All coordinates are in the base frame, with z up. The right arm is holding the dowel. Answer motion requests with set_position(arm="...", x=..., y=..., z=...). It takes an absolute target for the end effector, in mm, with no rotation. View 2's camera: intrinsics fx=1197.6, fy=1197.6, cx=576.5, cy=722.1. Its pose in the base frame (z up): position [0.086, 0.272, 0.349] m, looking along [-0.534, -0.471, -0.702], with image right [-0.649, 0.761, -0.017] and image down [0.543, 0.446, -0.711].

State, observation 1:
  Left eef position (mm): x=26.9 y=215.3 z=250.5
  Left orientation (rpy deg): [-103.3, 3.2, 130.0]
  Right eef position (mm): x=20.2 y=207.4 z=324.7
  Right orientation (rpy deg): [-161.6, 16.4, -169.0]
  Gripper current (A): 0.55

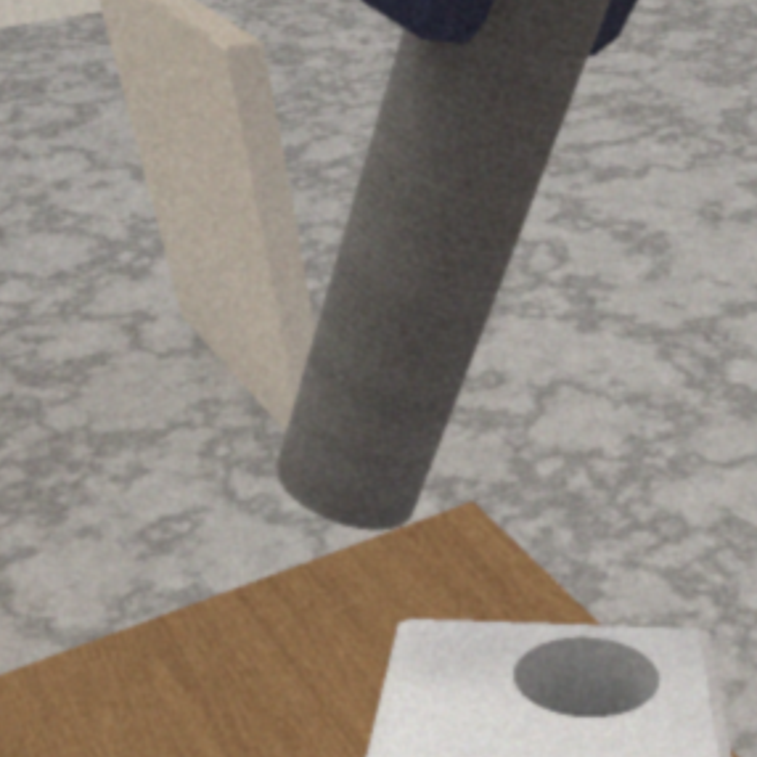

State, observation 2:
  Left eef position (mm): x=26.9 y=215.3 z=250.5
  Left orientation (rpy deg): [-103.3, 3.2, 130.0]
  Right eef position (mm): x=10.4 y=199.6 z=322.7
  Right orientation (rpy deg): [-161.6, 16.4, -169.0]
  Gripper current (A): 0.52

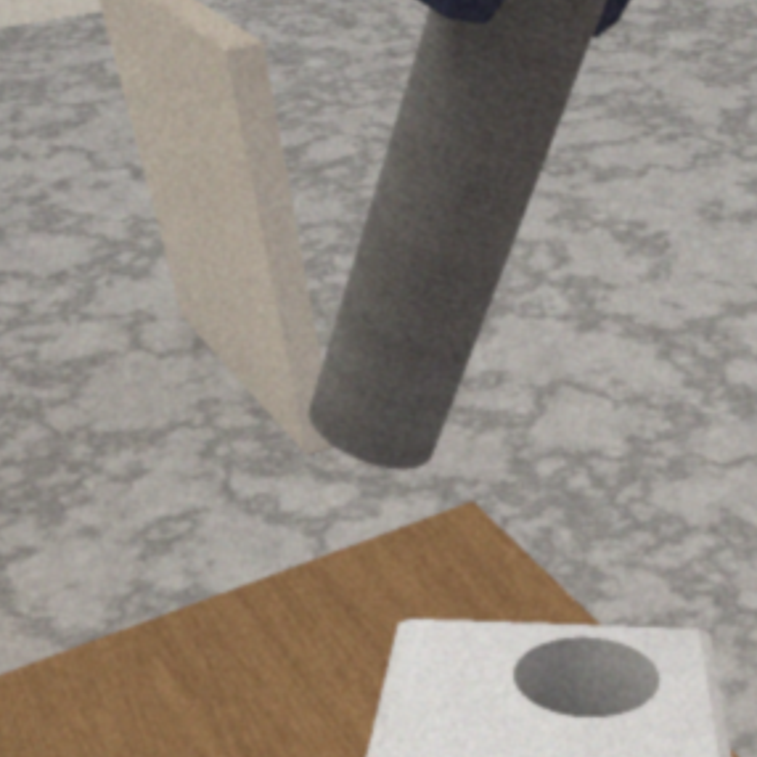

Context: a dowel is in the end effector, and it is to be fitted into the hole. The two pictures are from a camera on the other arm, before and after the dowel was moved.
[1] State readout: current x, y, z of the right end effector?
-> x=10.4 y=199.6 z=322.7

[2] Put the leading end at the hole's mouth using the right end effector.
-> set_position(arm="right", x=9.4, y=225.2, z=305.3)
